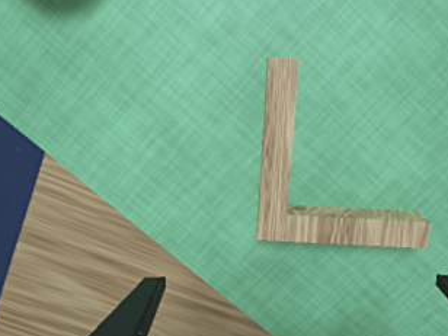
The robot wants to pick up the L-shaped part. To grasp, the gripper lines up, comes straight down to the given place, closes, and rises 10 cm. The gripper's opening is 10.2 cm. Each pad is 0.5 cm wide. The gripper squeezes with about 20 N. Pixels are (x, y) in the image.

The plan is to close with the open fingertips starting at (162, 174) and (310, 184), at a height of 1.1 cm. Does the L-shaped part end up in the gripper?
Yes.
